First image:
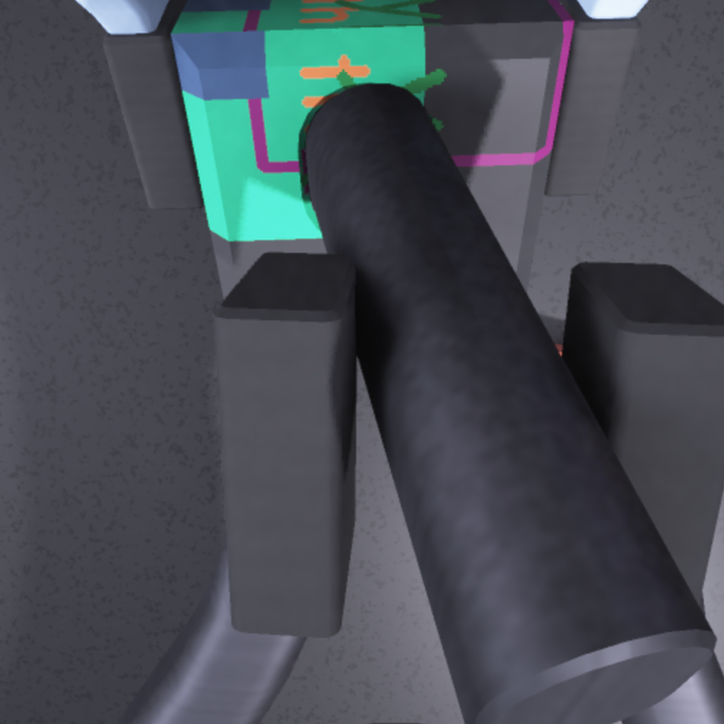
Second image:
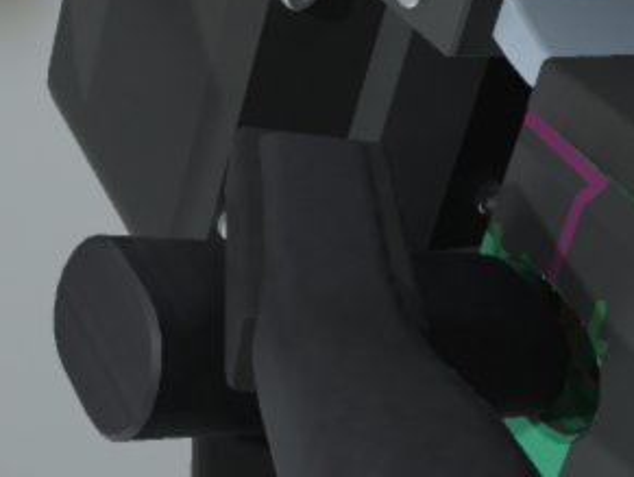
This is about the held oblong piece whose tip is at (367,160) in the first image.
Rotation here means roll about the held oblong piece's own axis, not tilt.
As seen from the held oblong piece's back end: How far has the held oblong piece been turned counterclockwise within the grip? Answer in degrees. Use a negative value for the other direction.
0

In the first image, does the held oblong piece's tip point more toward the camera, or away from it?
Away

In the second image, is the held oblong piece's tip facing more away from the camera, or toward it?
Away
